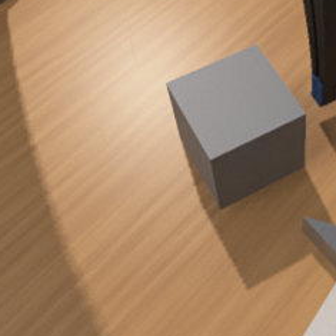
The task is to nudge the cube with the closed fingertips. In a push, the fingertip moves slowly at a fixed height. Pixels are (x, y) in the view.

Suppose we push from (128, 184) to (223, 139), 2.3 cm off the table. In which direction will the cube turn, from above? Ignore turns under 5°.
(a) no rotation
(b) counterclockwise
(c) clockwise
a
